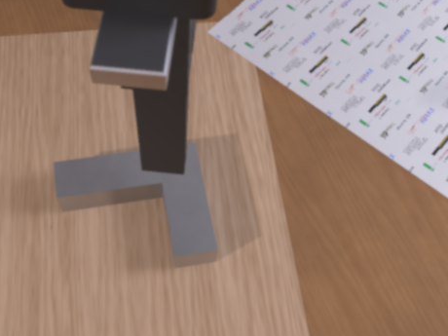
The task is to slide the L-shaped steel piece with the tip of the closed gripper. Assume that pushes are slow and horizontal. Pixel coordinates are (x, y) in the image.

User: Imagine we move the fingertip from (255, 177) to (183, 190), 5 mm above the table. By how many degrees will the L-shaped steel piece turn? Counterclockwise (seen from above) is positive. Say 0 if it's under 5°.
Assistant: 0
